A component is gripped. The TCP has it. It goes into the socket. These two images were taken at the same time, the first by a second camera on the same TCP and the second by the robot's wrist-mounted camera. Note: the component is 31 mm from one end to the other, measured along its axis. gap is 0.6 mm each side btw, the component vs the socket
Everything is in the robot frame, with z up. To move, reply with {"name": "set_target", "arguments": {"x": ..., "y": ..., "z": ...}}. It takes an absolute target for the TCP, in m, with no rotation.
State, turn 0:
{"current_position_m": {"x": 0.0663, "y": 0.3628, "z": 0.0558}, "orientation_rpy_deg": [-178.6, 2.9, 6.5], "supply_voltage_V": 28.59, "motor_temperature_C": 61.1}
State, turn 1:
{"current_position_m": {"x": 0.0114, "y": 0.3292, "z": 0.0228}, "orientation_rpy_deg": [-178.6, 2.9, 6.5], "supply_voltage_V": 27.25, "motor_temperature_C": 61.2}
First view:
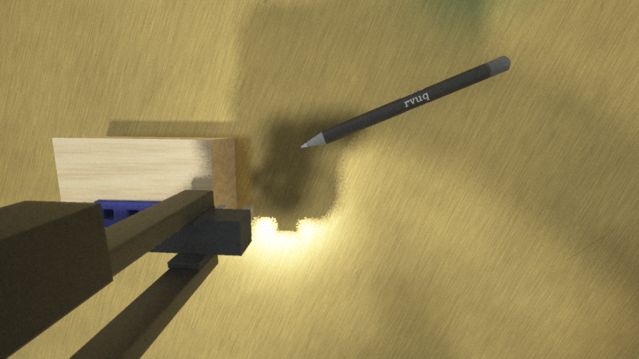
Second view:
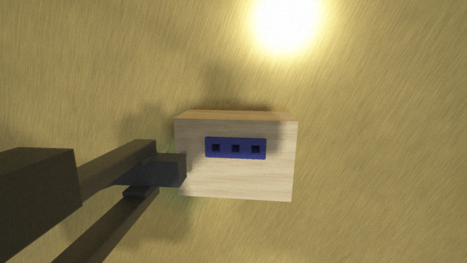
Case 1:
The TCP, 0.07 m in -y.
{"name": "set_target", "arguments": {"x": 0.0114, "y": 0.2592, "z": 0.0228}}

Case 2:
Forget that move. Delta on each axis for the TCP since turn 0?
{"x": -0.0549, "y": -0.0336, "z": -0.0330}

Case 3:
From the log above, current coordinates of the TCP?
{"x": 0.0114, "y": 0.3292, "z": 0.0228}
